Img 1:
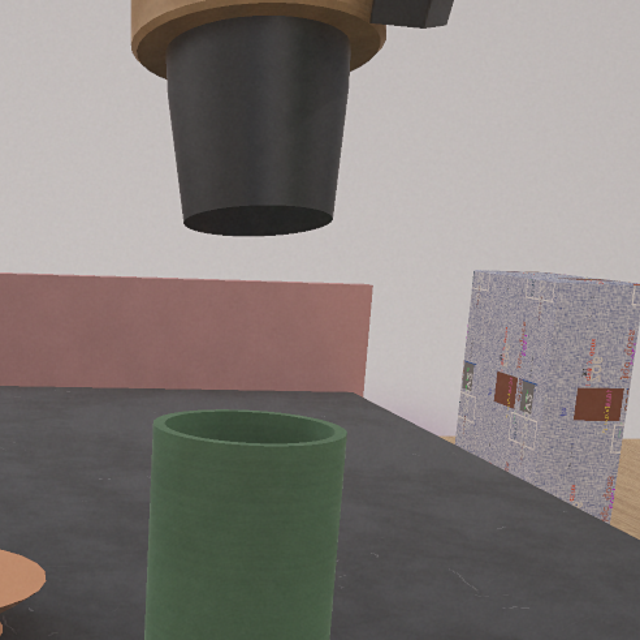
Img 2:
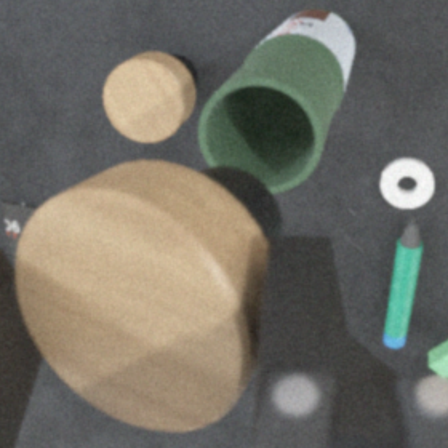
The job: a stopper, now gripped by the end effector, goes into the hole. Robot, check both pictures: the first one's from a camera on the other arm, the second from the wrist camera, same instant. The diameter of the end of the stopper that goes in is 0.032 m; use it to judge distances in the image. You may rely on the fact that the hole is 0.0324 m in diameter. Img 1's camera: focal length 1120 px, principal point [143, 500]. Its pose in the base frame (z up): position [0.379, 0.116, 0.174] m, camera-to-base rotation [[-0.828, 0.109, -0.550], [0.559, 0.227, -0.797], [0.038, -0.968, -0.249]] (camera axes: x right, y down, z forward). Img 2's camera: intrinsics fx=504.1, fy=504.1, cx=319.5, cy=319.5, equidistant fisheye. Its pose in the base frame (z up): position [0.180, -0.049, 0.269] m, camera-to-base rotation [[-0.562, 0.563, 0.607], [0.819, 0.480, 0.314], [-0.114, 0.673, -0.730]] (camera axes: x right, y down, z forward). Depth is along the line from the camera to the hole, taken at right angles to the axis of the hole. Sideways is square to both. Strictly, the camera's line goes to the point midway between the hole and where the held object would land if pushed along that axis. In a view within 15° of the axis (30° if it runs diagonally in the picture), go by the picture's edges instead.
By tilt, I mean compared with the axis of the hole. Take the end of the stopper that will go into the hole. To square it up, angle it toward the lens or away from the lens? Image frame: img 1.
Away from the lens

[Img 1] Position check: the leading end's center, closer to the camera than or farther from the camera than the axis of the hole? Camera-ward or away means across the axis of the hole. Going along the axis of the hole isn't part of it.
closer

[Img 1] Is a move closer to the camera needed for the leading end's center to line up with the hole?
no

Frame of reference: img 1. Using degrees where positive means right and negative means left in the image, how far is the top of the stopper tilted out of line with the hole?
-4°

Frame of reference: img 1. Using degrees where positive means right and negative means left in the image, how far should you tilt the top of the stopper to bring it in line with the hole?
4°
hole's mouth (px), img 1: [249, 426]
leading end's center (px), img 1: [257, 221]
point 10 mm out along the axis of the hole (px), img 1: [252, 373]
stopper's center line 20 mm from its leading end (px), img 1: [257, 107]
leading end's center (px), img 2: [227, 220]
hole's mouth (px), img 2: [259, 138]
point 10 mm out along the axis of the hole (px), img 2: [251, 152]
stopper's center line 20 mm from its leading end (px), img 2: [189, 256]
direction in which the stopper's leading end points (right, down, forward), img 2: [0.23, -0.51, 0.83]
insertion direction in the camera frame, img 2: [0.11, -0.67, 0.73]
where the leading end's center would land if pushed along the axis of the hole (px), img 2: [261, 154]
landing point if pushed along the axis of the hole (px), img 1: [244, 431]

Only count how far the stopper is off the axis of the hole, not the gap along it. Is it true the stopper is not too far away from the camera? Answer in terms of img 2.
No

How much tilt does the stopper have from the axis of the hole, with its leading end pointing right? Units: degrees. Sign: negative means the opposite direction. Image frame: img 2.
11

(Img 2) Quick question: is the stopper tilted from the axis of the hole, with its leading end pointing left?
no
